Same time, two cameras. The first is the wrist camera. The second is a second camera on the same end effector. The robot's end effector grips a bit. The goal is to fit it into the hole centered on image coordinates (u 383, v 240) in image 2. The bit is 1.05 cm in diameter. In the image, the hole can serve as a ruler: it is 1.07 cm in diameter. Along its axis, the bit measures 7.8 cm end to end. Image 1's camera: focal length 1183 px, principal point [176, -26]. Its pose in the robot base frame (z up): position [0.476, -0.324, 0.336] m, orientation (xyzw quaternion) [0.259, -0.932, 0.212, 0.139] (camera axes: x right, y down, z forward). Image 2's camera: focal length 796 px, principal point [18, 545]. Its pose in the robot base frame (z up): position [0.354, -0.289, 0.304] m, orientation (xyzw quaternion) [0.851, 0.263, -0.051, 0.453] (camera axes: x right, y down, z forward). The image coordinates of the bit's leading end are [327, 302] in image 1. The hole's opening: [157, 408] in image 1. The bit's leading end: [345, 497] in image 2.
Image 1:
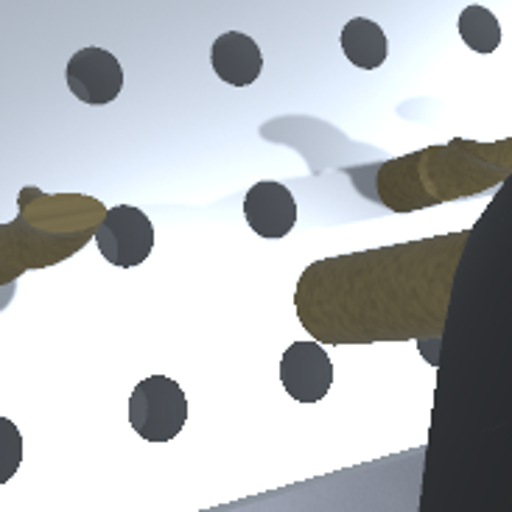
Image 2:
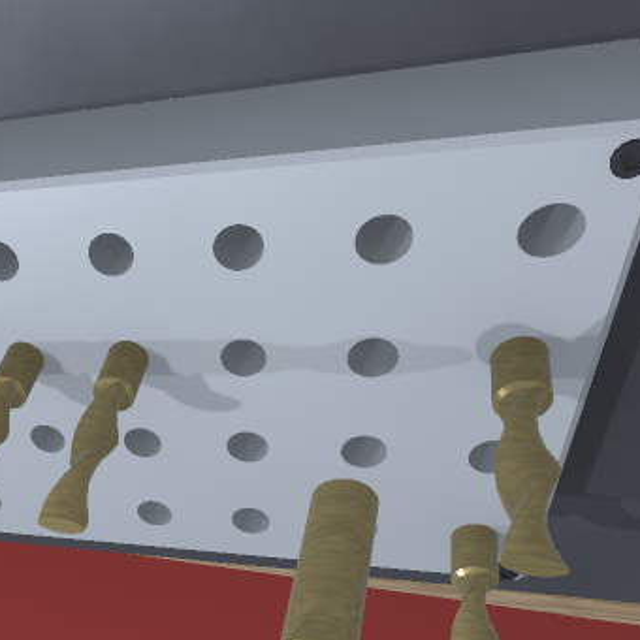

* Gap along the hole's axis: 61.1 mm

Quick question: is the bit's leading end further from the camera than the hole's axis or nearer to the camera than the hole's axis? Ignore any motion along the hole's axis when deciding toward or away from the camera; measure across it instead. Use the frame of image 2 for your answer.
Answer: Further

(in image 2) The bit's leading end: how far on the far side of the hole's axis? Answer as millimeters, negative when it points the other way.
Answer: 12.1
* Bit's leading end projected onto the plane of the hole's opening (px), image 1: [153, 331]

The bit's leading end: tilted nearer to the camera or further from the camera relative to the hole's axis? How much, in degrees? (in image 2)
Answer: Further, 1 deg

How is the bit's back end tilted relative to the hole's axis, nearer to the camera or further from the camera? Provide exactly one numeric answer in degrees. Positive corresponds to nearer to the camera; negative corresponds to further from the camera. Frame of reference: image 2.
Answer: 1
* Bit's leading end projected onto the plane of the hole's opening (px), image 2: [369, 293]
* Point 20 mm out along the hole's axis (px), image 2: [377, 295]
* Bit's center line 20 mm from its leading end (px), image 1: [421, 289]

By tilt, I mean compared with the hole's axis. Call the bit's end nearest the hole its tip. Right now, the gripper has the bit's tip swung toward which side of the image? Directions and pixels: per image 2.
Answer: Right
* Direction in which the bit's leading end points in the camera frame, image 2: [0.36, -0.73, 0.58]
